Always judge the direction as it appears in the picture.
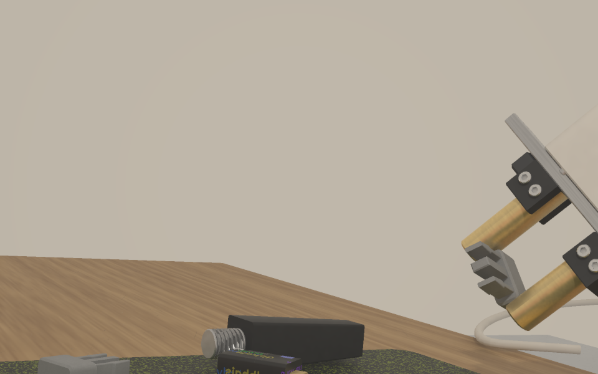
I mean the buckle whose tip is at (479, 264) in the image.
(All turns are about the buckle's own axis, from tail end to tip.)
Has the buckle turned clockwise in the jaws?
yes

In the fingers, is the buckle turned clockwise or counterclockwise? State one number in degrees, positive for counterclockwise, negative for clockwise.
-14
